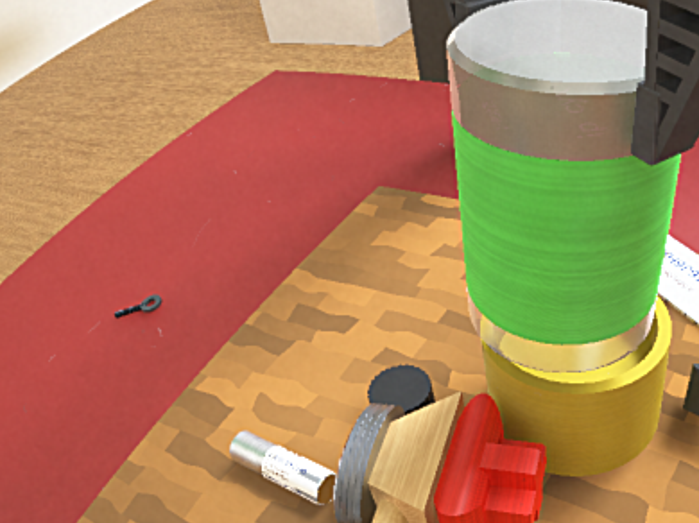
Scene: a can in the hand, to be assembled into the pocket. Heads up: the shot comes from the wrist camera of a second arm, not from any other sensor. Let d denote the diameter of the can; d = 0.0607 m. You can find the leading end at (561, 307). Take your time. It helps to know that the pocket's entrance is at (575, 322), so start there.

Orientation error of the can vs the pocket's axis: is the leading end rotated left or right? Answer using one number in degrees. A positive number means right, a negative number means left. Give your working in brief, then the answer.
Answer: Leading end at (561, 307)
50 mm back along its center line: (566, 182)
If it were straight, that would be at (557, 177)
The difference has a component of 8.6 px right
At about 3.54 px/mm, that's 8.6 / 3.54 = 2.4 mm
Its tail end leans asin(2.4 / 50) = 3° that way, so its leading end points left
Answer: -3
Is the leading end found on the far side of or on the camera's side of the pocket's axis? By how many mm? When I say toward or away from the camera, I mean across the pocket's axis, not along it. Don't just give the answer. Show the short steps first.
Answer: Leading end at (561, 307), pocket at (575, 322)
Gap along the axis ≈ 26.4 mm
Pushed straight in, it lands at (562, 362)
Its miss has a component of 40.4 px towards the camera
Scale that way ≈ 1.91 px/mm
Offset = 40.4 / 1.91 = 21.2 mm
Answer: camera's side, 21.2 mm
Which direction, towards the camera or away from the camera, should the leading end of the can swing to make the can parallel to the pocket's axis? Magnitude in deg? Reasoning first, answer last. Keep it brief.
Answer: Leading end at (561, 307)
50 mm back along its center line: (566, 182)
If it were straight, that would be at (557, 177)
The difference has a component of 4.3 px towards the camera
At about 1.81 px/mm, that's 4.3 / 1.81 = 2.4 mm
Its tail end leans asin(2.4 / 50) = 3° that way, so its leading end points away from the camera
Answer: towards, 3 deg
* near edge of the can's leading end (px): (560, 372)
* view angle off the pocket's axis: 47 deg
